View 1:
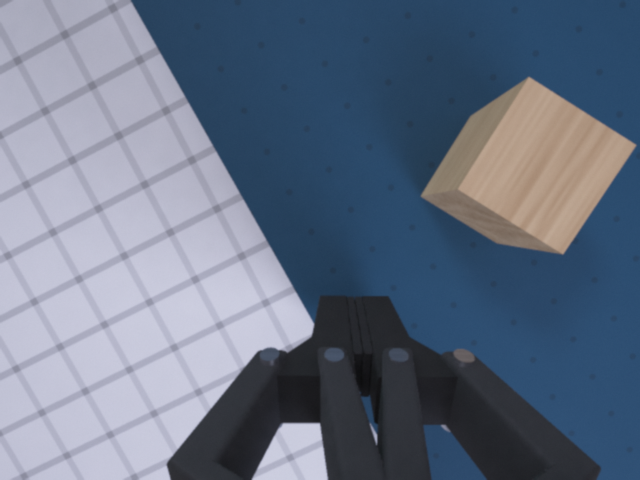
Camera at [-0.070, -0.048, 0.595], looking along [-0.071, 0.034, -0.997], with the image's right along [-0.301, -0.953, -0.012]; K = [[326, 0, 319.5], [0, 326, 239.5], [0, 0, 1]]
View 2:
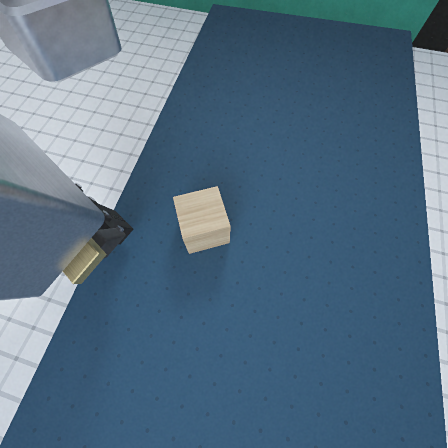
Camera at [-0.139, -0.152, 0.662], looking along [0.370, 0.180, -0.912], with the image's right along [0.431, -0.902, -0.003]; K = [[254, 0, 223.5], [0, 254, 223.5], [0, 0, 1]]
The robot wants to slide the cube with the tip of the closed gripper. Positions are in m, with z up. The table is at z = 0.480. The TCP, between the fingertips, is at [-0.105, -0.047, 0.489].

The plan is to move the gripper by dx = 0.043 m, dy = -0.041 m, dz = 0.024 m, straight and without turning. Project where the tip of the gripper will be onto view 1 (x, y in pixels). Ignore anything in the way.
[473, 133]

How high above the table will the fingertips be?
0.033 m

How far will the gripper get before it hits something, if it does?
About 0.039 m

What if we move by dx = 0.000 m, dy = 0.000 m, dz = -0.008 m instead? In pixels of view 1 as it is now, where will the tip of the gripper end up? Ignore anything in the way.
[351, 308]
